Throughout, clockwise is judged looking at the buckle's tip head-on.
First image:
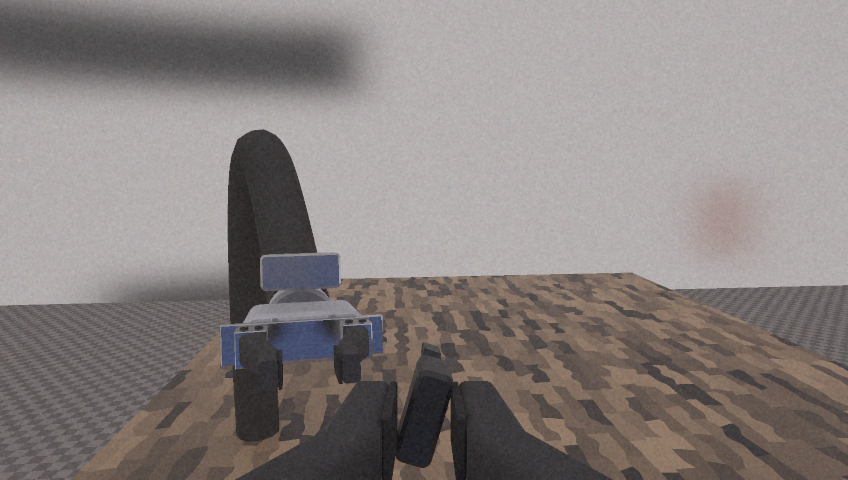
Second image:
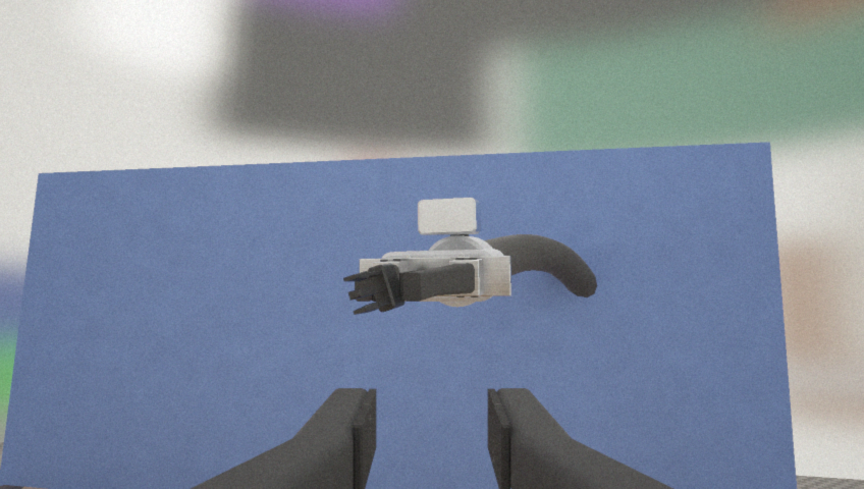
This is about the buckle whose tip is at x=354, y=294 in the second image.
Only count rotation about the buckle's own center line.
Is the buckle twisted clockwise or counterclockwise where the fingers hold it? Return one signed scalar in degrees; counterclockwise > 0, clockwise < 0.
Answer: 16.4

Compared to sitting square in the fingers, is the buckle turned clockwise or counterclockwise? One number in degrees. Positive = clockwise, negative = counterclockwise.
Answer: -16.4

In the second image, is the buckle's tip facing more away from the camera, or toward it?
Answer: Toward
